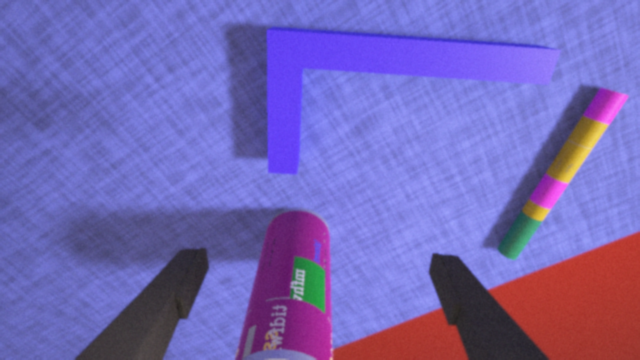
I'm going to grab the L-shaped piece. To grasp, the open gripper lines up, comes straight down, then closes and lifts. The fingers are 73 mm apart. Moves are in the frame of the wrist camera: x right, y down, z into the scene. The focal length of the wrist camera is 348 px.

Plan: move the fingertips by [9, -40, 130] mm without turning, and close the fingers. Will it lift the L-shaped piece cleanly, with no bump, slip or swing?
No
